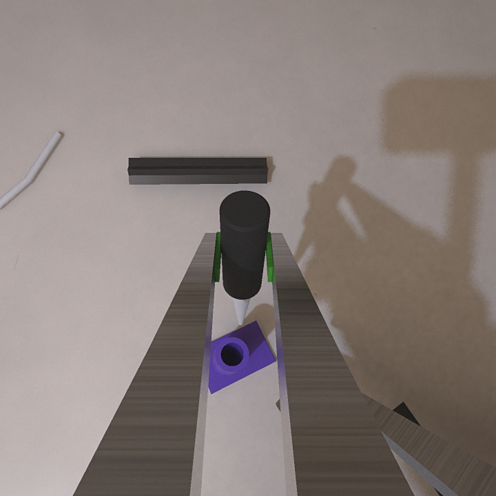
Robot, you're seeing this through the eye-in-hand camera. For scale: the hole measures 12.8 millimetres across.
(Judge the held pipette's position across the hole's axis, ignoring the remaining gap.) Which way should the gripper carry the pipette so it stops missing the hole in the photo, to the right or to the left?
It should carry it to the left.
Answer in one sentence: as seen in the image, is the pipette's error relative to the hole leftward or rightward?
Its error is rightward.
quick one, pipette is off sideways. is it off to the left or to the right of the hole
to the right
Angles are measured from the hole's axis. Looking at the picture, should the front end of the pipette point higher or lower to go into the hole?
higher
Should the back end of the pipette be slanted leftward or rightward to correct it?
It should be slanted rightward.
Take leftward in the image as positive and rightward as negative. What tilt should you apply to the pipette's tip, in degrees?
5.0°
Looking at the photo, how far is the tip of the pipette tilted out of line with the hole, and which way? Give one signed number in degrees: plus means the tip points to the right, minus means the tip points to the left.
5.0°
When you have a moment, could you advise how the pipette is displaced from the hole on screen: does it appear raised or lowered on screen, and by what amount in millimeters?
Raised, 12.7 mm
